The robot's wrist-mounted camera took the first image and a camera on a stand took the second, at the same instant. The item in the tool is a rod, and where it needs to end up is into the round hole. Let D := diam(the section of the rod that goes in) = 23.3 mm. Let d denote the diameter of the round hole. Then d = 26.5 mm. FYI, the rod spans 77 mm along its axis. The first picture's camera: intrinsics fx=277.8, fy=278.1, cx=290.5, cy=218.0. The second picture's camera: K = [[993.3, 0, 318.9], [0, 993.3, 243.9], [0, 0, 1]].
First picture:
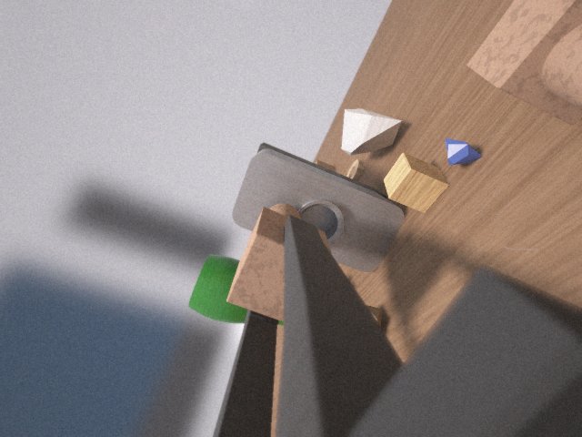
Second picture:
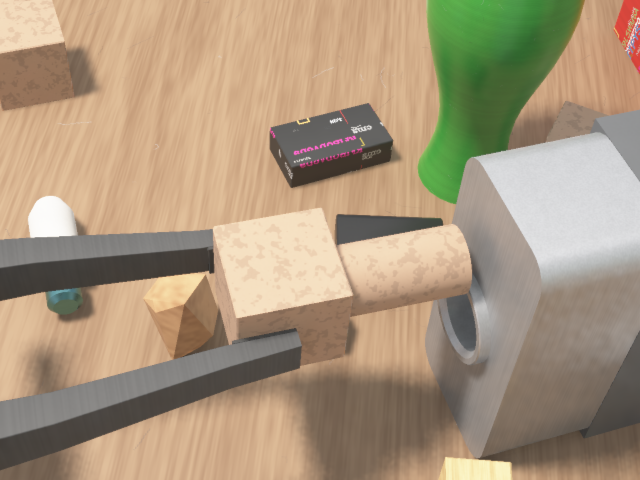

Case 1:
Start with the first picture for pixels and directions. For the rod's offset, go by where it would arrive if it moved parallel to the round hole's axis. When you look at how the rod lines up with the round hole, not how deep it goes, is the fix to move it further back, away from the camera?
Yes
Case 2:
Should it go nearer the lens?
No
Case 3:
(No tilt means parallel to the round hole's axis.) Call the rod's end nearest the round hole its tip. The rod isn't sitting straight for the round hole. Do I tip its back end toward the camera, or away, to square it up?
Toward
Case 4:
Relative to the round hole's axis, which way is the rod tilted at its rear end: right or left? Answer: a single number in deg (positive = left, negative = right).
+1
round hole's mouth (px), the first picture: [319, 225]
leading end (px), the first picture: [282, 219]
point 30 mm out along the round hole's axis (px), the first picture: [325, 241]
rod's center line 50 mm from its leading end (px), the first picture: [281, 253]
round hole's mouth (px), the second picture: [456, 315]
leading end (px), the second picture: [457, 259]
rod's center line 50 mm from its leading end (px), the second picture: [310, 287]
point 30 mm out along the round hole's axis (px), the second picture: [374, 334]
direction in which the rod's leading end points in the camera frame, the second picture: [0.96, -0.18, 0.21]
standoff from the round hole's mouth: 1.7 mm
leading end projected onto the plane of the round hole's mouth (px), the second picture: [462, 258]
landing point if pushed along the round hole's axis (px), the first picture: [282, 219]
